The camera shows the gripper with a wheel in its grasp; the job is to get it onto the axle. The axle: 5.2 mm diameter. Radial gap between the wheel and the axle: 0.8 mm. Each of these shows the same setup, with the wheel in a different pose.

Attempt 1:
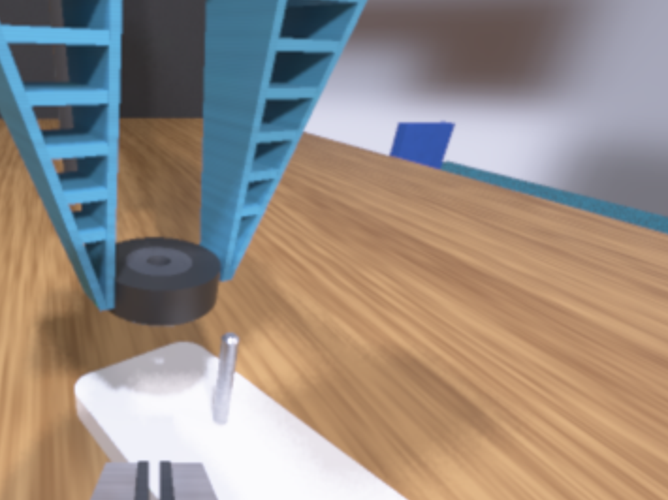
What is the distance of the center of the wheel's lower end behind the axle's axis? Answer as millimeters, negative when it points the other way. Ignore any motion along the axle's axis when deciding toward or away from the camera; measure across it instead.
7.1

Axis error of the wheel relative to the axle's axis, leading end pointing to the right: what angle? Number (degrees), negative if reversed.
-1.2

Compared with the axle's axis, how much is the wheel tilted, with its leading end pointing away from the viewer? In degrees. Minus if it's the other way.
2.1

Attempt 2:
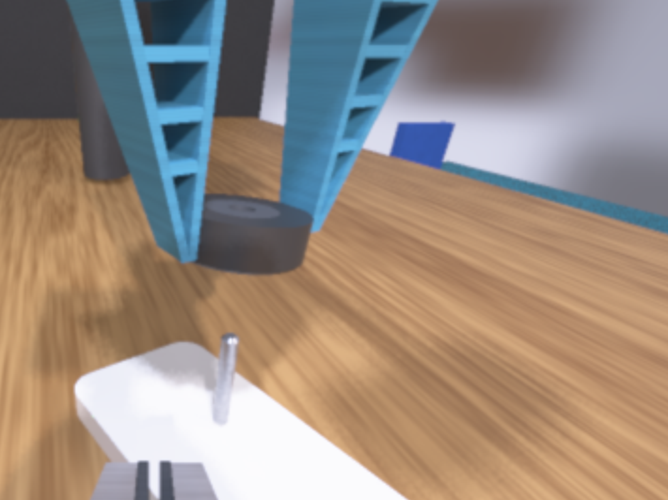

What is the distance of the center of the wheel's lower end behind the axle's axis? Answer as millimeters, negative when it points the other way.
1.3

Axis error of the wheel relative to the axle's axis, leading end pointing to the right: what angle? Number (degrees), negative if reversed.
-3.0

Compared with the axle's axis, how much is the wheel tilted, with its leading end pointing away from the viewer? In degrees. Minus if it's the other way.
-4.1

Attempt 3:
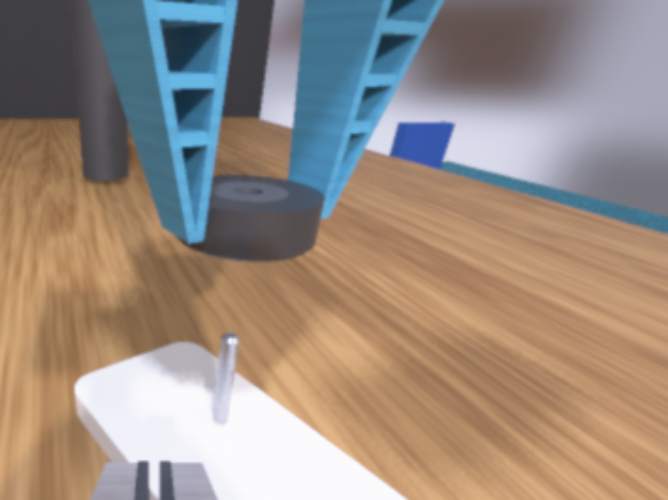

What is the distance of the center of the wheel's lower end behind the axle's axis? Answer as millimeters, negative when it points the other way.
0.0

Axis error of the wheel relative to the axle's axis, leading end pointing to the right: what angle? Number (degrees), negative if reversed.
0.0

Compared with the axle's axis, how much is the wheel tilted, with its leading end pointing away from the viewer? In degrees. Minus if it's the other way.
0.0

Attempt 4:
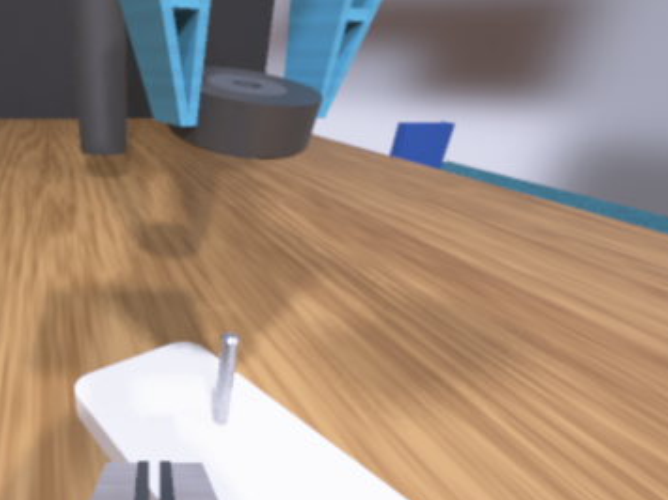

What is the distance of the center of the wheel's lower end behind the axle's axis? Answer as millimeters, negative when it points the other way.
10.5

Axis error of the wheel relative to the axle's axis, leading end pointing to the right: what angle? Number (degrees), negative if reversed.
-6.7

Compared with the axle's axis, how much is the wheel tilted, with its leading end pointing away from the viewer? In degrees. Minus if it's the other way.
8.1

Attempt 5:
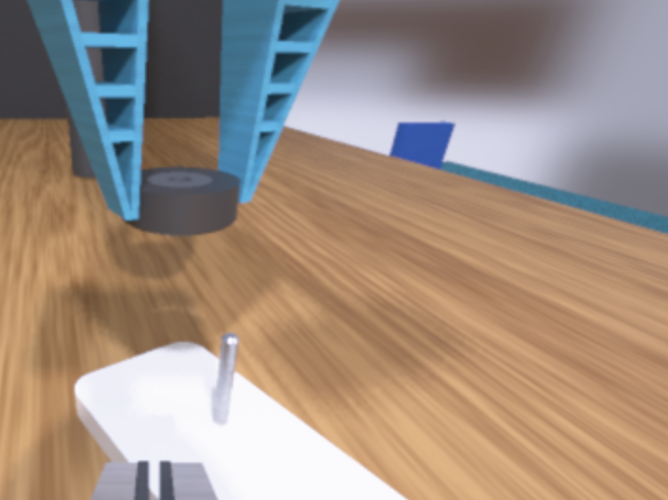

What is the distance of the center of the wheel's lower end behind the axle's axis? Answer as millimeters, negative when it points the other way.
23.0

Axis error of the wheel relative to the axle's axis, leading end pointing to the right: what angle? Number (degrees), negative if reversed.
1.1

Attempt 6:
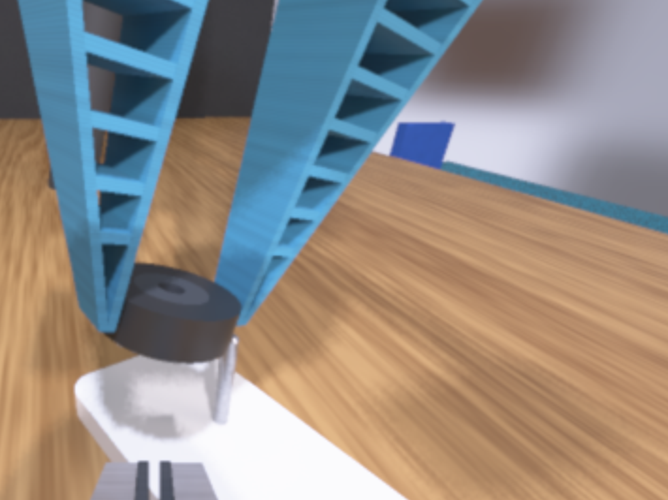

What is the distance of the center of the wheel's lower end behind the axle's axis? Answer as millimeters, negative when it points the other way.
-14.2

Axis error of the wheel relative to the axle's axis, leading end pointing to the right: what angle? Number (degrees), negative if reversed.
-11.3

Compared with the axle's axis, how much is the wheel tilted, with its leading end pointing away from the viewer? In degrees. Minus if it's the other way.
-7.5

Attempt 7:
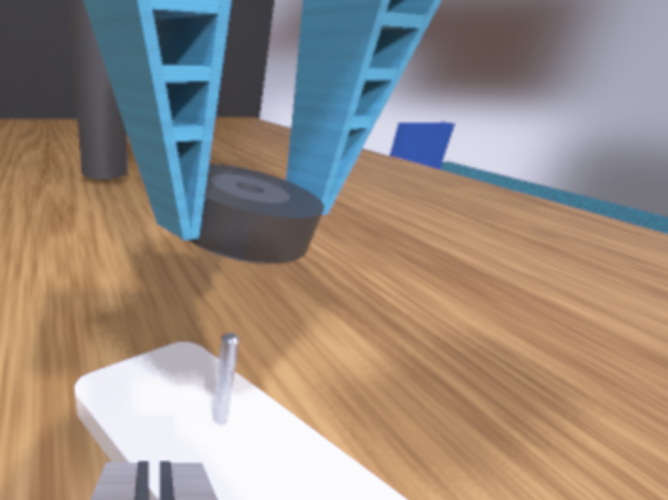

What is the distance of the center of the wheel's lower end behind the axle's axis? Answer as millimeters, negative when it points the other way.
-1.5

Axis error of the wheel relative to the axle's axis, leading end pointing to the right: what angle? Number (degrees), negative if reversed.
-9.5

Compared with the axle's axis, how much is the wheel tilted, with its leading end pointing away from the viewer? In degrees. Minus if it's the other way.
1.9
